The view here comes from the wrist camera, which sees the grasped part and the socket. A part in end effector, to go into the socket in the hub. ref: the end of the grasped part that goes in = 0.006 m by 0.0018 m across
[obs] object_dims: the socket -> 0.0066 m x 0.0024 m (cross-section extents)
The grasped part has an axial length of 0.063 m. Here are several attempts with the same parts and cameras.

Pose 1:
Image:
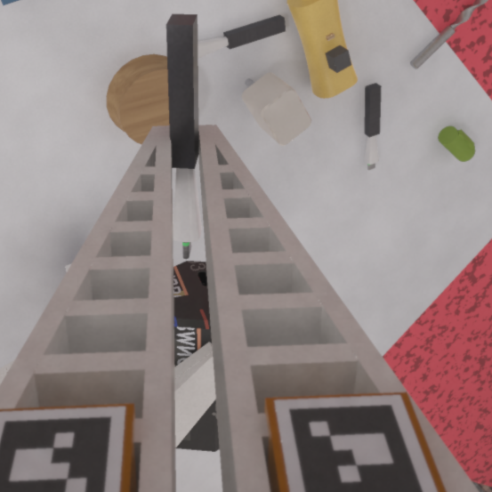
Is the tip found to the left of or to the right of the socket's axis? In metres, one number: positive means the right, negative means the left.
-0.005
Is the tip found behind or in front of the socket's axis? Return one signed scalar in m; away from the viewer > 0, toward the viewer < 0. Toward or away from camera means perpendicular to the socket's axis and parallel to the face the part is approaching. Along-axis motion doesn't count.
-0.001
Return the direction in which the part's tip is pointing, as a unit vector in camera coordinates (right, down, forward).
[0.00, 0.88, 0.48]
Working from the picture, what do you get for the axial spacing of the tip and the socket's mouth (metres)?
0.009 m

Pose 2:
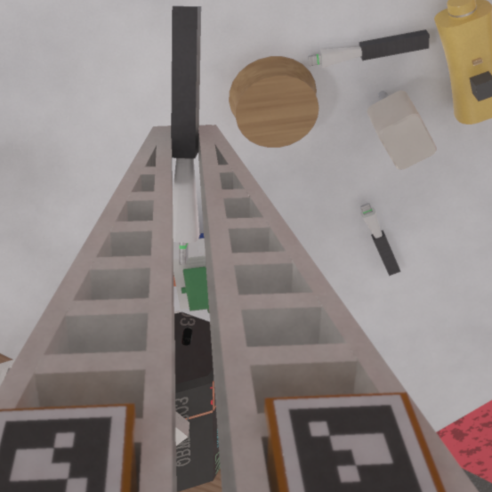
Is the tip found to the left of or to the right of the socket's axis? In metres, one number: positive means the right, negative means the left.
0.000
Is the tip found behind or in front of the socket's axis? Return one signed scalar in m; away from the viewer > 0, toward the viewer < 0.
-0.003
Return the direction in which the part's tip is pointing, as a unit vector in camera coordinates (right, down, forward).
[-0.02, 0.97, 0.24]
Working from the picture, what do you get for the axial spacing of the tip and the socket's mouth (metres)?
0.031 m

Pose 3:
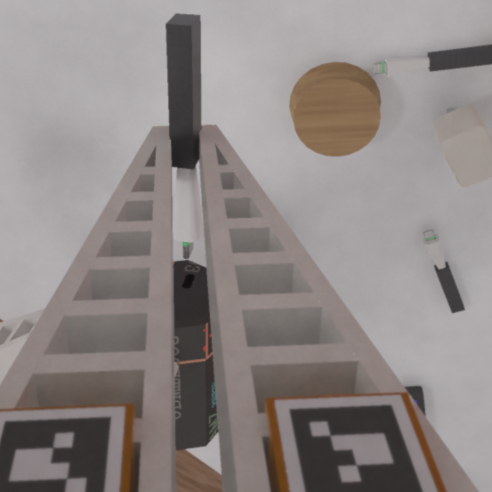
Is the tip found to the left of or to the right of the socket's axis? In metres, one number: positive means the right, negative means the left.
0.000
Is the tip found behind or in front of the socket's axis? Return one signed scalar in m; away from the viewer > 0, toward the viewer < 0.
0.000
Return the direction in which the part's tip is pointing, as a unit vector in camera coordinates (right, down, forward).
[0.00, 0.88, 0.48]
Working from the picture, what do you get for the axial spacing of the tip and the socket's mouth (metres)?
0.009 m

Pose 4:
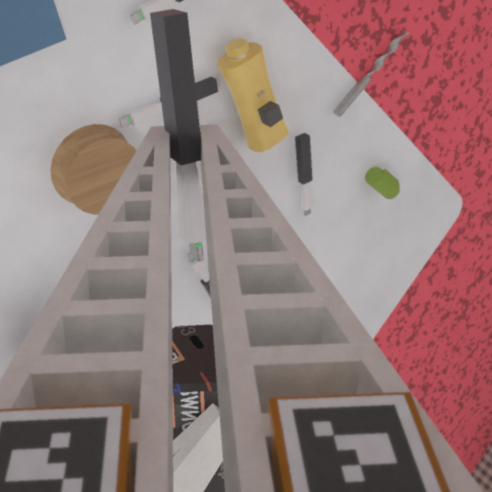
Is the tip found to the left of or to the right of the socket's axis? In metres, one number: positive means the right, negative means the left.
0.001
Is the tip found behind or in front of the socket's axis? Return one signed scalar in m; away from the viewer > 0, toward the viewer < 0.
-0.003
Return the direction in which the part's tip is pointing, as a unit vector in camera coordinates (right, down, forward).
[0.10, 0.92, 0.37]
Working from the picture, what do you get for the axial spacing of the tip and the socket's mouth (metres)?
0.030 m

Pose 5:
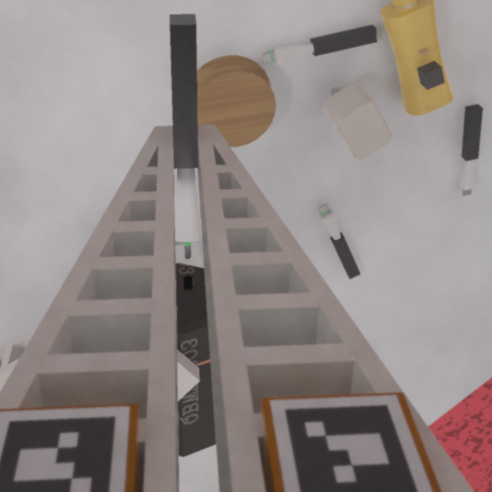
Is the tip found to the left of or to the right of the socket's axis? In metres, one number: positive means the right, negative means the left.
0.000
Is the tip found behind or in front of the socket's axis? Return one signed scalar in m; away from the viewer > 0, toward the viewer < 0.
0.000
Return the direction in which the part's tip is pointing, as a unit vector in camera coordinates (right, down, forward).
[0.00, 0.88, 0.48]
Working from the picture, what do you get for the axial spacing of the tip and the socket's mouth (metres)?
0.010 m

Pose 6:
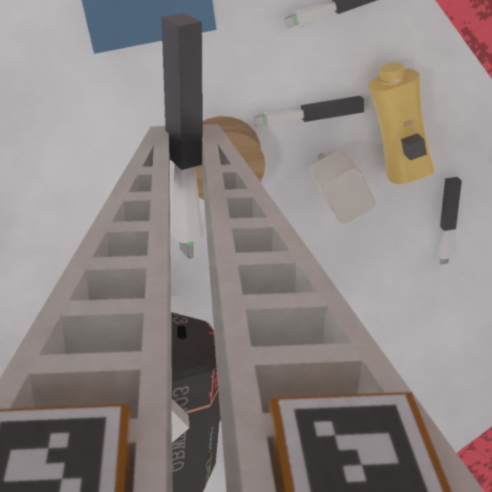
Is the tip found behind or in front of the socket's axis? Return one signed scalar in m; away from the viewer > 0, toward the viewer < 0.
-0.002
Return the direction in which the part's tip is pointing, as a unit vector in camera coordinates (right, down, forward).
[0.00, 0.88, 0.48]
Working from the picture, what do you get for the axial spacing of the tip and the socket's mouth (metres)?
0.027 m

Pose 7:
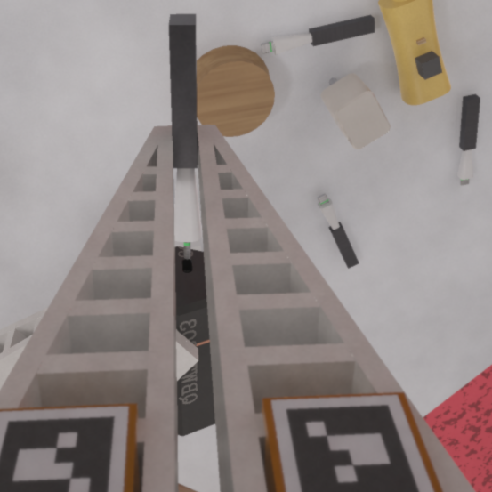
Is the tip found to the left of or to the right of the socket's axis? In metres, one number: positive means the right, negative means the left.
0.000
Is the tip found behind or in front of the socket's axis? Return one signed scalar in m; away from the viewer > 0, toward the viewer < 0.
-0.005
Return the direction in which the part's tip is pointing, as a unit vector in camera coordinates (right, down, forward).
[0.00, 0.88, 0.48]
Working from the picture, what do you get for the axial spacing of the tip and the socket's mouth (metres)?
0.008 m

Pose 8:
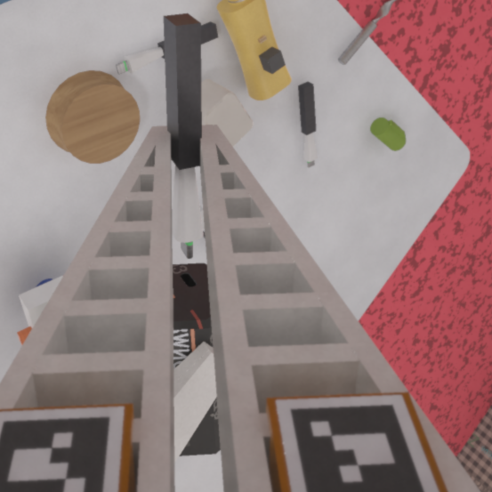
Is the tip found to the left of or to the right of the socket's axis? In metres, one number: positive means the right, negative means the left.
0.000
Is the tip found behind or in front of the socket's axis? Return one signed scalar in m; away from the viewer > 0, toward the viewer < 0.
0.000
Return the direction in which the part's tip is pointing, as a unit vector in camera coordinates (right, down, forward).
[0.00, 0.88, 0.48]
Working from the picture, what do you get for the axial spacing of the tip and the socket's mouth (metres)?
0.009 m
